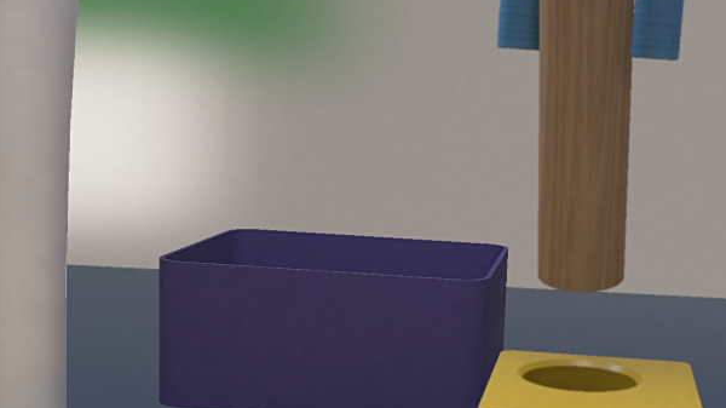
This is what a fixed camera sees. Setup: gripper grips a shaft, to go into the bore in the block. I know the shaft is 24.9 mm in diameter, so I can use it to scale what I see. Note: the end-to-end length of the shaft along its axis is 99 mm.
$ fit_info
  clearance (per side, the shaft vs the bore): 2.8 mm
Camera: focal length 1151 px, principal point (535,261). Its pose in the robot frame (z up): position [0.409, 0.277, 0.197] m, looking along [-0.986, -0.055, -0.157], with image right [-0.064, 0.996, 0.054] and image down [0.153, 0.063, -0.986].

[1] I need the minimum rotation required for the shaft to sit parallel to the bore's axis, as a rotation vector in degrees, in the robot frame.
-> [-2, -13, 0]
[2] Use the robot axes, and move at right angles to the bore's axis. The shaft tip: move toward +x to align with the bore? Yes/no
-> Yes
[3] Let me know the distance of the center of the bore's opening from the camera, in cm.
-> 30.6 cm
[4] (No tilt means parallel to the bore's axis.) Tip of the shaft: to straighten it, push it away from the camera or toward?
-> Toward
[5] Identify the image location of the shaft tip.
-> (580,275)
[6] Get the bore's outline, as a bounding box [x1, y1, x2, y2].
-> [522, 360, 637, 390]
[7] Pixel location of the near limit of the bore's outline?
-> (579,390)
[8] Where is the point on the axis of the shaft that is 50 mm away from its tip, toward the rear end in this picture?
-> (584,104)
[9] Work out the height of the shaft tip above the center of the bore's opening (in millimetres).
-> 22 mm
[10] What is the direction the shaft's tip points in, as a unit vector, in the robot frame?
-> [-0.22, 0.03, -0.97]
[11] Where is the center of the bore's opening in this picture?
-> (580,375)
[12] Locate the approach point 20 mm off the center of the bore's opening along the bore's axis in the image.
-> (584,300)
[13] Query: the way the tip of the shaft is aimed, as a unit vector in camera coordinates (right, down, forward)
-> [-0.01, 0.93, 0.37]
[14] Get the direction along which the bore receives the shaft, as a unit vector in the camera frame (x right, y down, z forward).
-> [-0.05, 0.99, 0.16]
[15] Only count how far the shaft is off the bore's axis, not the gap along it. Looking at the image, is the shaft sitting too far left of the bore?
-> Yes
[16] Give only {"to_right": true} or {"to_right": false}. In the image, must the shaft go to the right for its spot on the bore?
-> {"to_right": true}
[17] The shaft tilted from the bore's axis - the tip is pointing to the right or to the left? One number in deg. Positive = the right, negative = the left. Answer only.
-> 2.0
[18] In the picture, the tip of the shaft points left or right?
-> right
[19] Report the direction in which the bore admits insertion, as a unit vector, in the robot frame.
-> [0.00, 0.00, -1.00]
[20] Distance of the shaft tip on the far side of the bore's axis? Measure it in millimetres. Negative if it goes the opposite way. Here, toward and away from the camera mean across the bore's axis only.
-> 30
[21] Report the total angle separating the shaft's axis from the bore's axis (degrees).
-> 13.0°
